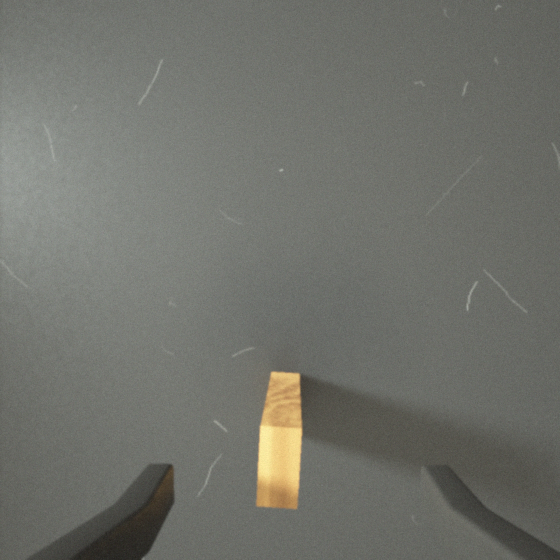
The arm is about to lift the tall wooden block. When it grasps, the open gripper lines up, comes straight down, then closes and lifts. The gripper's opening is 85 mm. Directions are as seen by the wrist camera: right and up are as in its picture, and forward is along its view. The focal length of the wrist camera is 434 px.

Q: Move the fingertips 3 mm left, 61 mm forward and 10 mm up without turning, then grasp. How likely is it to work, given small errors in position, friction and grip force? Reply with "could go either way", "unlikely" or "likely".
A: likely

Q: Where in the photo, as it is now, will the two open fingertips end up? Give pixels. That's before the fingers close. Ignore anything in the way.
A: [198, 405] and [374, 405]

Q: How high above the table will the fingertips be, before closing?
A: 26 mm
